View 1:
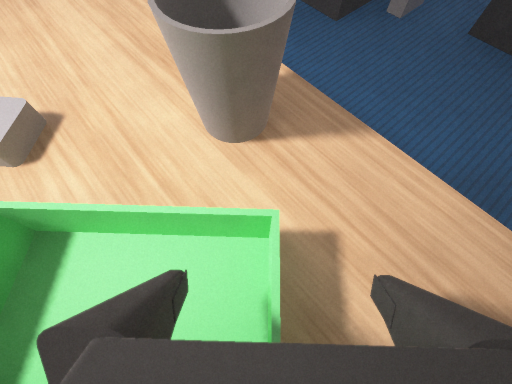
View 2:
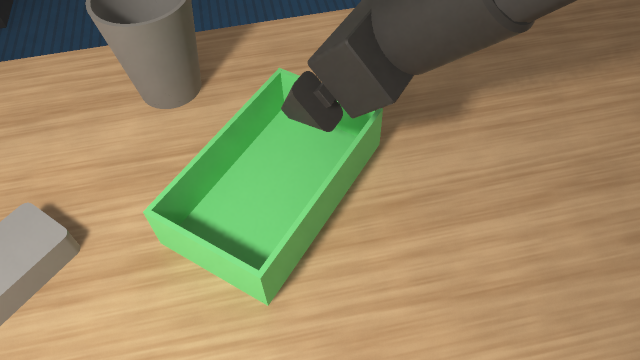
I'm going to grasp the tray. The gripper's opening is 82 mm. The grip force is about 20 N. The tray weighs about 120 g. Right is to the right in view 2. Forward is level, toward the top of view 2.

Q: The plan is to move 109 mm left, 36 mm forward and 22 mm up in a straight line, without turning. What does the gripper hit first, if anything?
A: Nothing
